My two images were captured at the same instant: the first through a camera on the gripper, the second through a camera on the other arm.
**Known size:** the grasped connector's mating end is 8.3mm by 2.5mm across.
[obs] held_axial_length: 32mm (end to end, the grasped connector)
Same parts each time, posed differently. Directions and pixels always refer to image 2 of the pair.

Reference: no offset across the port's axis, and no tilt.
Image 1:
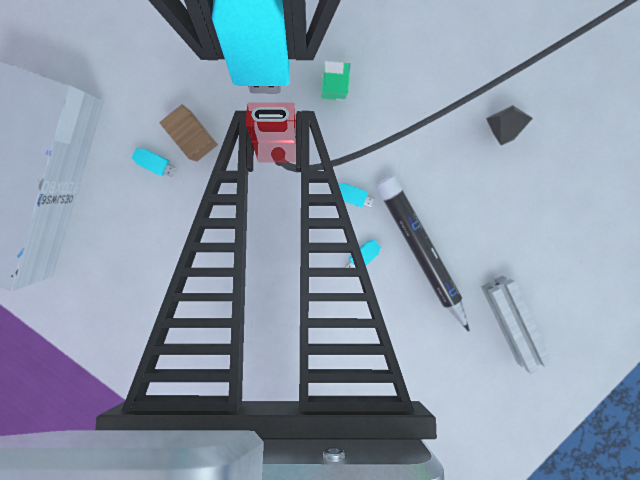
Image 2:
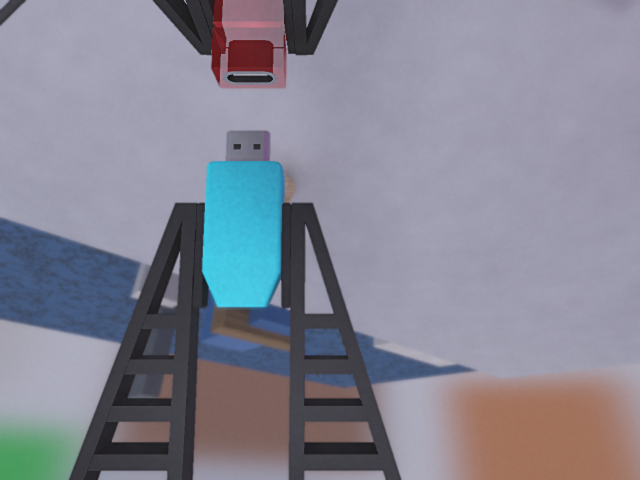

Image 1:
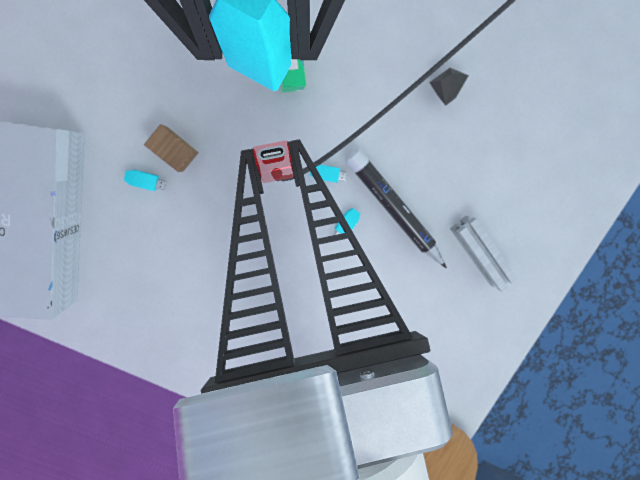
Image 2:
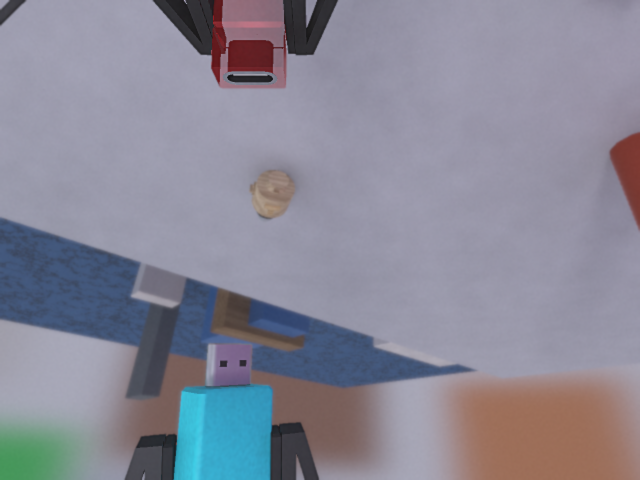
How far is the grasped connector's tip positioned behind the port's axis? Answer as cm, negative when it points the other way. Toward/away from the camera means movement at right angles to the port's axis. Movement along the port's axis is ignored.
0.04
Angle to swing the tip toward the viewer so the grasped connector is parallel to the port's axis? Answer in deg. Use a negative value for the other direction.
8
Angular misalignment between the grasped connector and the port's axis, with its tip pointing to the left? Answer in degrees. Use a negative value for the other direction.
-1
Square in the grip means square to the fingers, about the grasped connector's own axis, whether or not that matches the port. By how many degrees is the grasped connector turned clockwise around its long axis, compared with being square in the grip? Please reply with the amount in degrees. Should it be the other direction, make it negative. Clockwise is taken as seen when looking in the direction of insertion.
28
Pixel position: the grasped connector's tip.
[230, 343]
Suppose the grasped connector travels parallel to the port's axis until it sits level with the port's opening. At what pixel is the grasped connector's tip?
[239, 78]

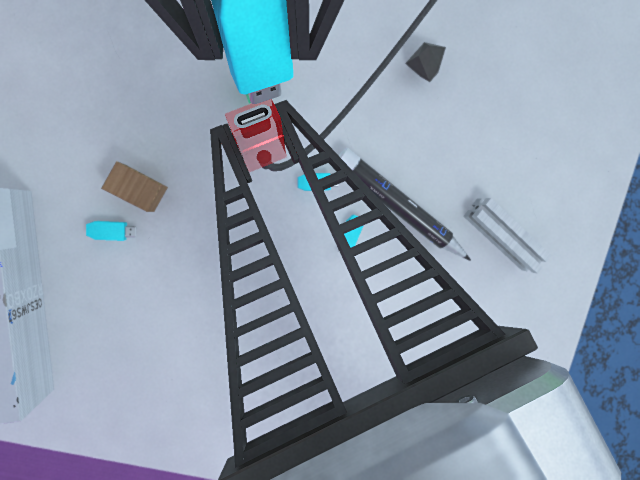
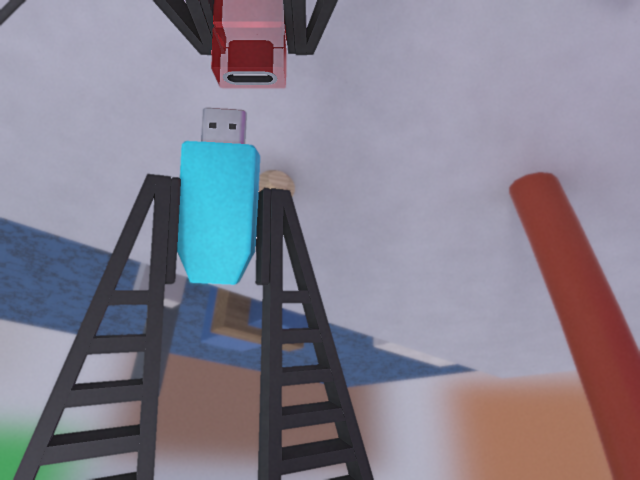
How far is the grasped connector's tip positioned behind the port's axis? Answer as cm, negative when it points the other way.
0.00
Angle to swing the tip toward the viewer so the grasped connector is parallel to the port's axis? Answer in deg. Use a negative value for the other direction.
-9
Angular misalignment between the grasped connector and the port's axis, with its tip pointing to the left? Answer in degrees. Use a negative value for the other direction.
-1
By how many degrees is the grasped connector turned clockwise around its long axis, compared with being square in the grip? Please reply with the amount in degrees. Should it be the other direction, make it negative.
-23
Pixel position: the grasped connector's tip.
[225, 110]
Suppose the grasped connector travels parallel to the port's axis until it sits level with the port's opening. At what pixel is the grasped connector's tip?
[226, 75]

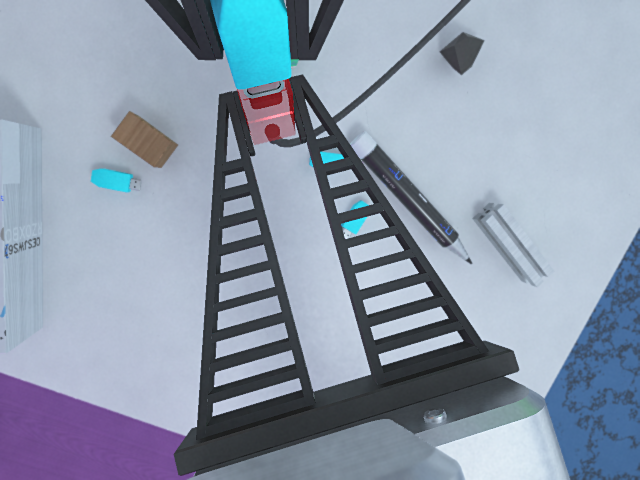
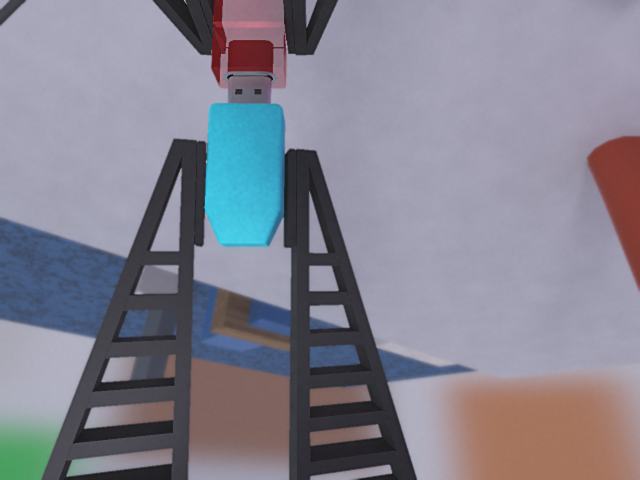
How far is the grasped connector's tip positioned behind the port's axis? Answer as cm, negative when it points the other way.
0.00
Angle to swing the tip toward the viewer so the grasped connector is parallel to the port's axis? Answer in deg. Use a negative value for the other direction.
0
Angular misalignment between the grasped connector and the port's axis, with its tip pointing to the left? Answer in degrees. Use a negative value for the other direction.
0
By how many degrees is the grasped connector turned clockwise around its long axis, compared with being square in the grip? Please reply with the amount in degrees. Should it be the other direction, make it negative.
-16
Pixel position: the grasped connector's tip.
[250, 79]
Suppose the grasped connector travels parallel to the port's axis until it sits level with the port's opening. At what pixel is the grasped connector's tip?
[250, 78]
